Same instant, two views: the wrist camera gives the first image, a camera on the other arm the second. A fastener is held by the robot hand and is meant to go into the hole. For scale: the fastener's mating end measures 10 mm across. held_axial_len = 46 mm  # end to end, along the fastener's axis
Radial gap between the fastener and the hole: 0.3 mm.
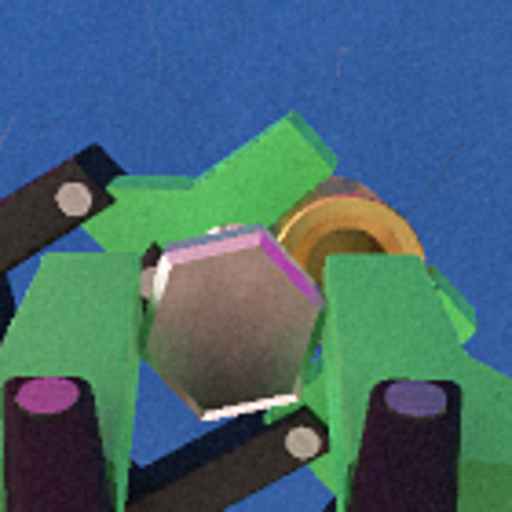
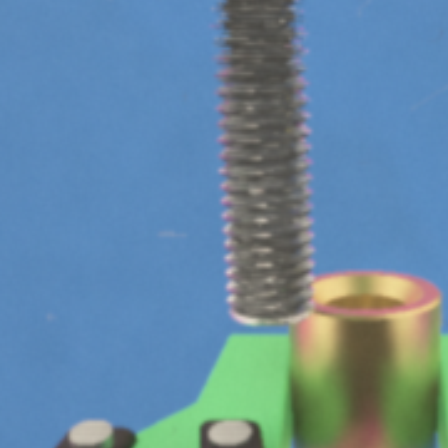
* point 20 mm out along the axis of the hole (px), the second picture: (364, 124)
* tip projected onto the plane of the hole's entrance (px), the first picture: (233, 261)
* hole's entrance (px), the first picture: (348, 272)
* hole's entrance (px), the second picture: (364, 291)
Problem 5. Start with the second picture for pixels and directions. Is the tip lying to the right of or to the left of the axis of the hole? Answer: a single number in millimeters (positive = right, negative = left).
-11
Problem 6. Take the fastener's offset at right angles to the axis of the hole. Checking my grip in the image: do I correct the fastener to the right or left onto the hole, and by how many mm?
Right, 11 mm
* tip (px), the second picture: (272, 313)
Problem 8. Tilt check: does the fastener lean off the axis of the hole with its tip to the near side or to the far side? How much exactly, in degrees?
far side, 0.1°
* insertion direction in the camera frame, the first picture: [0.02, -0.20, 0.98]
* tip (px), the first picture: (233, 262)
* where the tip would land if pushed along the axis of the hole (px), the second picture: (272, 316)
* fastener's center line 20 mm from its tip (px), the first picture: (232, 286)
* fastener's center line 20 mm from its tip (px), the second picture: (264, 132)
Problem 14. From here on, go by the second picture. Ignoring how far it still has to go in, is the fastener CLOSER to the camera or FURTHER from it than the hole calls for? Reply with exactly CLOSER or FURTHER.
CLOSER
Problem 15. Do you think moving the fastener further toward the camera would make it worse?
Yes
